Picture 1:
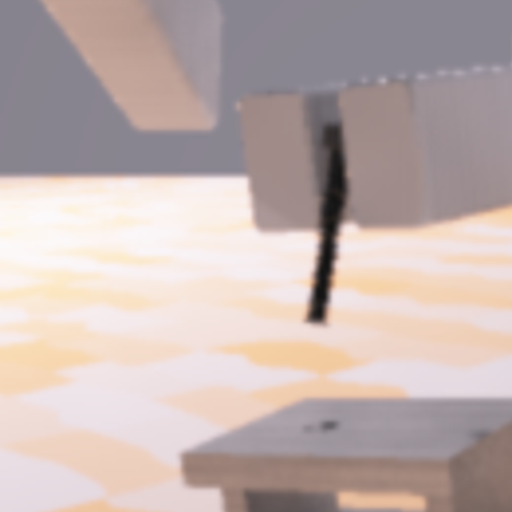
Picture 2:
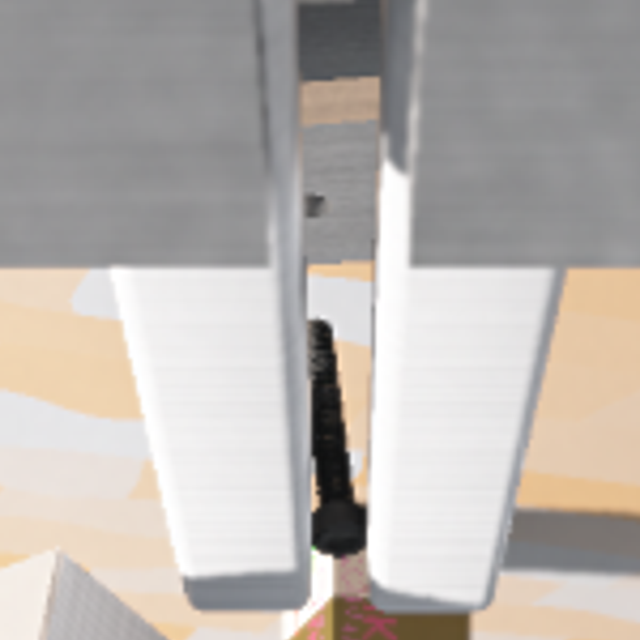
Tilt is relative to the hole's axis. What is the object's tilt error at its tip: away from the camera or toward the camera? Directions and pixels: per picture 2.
The tip is off by 16° away from the camera.
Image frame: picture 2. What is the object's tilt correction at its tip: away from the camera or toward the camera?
The tip needs 16° toward the camera.
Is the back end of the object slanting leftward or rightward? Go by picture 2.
It slants rightward.
